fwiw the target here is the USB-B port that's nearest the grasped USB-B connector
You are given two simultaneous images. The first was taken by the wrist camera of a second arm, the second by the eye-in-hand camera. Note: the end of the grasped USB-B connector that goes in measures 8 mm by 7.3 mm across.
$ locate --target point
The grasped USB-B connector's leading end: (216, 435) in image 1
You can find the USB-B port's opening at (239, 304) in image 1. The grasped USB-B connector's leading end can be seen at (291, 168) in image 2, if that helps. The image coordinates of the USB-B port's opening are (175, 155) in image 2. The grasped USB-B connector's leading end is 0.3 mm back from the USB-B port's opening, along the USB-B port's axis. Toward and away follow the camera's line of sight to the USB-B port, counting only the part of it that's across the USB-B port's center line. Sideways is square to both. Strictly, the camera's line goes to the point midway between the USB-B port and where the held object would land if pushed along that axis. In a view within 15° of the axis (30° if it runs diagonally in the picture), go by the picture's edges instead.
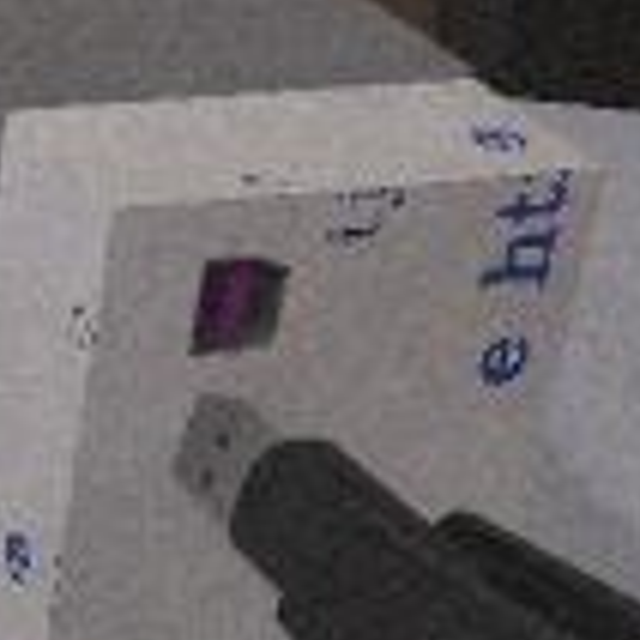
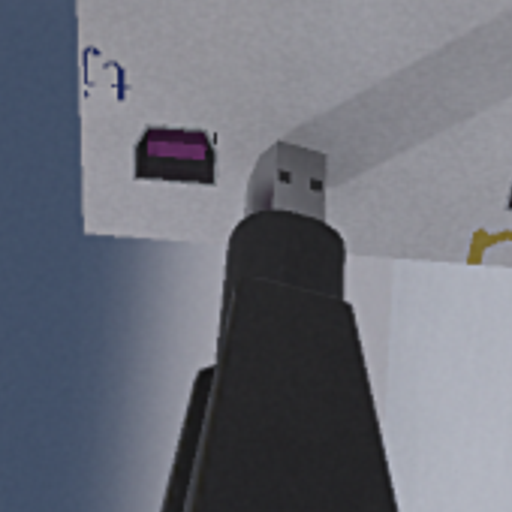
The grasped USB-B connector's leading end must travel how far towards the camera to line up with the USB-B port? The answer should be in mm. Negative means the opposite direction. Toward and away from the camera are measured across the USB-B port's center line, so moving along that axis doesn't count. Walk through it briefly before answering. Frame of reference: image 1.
Image 1: tip at (216, 435), USB-B port at (239, 304)
Image 2: tip at (291, 168), USB-B port at (175, 155)
Let g be the gap along the axis, d the offset away from image 1's camera, and s the offset downward in image 1
s ≈ 9.7 mm
In image 1 it looks 6.5 mm out along the axis: 0.62 g + 0.78 d - 0.02 s = 6.5
In image 2 it looks -0.2 mm out along the axis: 0.7 g - 0.56 d + 0.43 s = -0.2
Solving: g = 0.4 mm, d = 8.3 mm
Answer: 8.3
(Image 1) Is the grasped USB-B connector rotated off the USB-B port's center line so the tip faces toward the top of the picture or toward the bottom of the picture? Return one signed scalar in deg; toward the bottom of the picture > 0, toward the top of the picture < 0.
2
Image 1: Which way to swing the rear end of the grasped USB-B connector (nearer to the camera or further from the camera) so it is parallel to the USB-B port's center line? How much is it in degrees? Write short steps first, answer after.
If it were straight, the grasped USB-B connector would be seen about 40° from end-on
It's seen about 42° from end-on
Its rear end leans 42 - 40 = 2° further from the camera, so its tip points nearer to the camera
Answer: Nearer, 2°
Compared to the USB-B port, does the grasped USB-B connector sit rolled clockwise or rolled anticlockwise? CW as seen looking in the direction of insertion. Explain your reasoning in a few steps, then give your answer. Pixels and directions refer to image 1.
Across its tip, its midline runs from (200, 474) to (232, 395)
Matched to the USB-B port, that would run from (209, 474) to (223, 395)
So it's rolled about 14° clockwise
Answer: Clockwise
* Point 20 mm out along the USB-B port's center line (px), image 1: (352, 405)
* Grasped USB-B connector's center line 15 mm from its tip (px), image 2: (285, 266)
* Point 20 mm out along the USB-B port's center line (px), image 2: (157, 293)
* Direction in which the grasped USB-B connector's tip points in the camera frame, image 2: [0.01, -0.70, 0.71]
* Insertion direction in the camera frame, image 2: [0.01, -0.73, 0.68]
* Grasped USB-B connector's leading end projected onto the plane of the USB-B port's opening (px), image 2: (291, 166)
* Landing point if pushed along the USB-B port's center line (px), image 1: (214, 433)
